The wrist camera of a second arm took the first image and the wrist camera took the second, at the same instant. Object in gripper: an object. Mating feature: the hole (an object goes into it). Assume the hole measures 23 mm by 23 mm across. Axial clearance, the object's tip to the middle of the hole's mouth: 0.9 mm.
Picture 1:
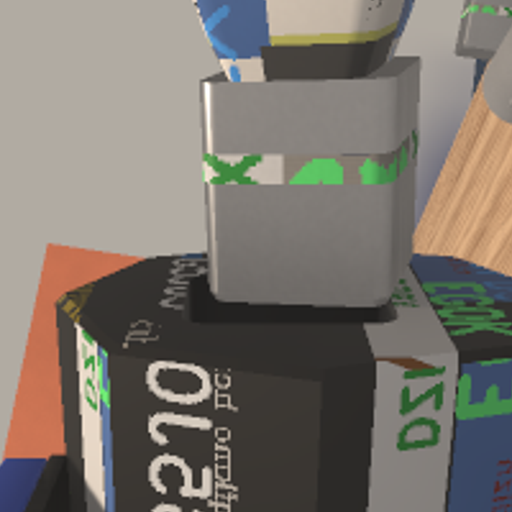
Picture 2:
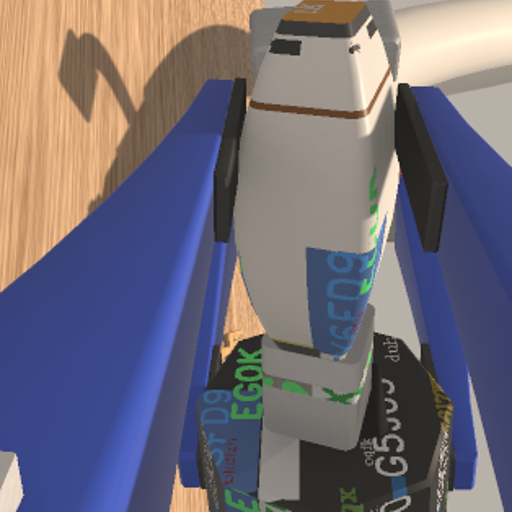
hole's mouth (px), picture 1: (287, 297)
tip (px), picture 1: (314, 280)
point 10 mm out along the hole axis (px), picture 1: (289, 205)
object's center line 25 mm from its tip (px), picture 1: (313, 44)
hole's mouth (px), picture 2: (332, 396)
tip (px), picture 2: (318, 408)
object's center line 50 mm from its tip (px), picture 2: (321, 208)
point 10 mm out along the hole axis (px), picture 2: (331, 362)
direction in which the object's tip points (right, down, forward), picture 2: [0.02, 0.93, 0.37]
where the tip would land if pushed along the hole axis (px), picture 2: (318, 411)
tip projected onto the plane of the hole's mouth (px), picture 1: (314, 287)
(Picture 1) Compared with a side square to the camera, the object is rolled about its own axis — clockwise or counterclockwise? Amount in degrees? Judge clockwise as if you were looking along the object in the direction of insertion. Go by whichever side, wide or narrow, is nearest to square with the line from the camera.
clockwise, 12.7 degrees
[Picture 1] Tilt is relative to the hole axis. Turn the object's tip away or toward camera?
toward
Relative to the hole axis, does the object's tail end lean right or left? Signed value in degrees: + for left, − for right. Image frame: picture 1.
+2.3
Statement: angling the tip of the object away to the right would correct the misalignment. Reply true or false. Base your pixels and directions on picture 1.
false
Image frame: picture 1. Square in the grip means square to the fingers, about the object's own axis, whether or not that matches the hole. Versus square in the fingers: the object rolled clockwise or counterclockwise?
clockwise
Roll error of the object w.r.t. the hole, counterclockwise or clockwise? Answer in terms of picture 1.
clockwise
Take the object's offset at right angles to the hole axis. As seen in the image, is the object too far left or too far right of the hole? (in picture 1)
Too far right
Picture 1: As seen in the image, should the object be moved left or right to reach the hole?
Left
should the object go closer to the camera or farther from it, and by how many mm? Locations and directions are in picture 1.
closer to the camera, 4 mm
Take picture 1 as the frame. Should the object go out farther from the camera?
No
